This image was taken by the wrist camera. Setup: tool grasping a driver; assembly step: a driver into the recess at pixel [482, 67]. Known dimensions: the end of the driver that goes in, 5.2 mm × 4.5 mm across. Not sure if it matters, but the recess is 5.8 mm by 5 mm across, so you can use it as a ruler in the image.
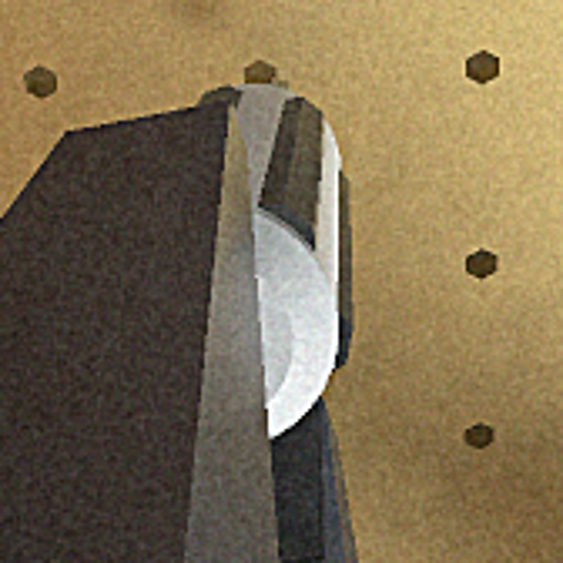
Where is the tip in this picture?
(276, 94)

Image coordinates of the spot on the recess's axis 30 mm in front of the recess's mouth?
(506, 153)

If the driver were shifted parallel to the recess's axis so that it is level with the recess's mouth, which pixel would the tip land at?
(277, 73)

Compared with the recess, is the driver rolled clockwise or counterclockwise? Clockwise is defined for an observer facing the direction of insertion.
counterclockwise

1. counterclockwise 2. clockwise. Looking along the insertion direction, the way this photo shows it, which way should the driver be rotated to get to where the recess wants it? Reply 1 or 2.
2

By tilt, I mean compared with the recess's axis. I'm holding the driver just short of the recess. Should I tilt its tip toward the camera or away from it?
Toward the camera.

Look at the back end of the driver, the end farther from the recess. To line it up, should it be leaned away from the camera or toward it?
Away
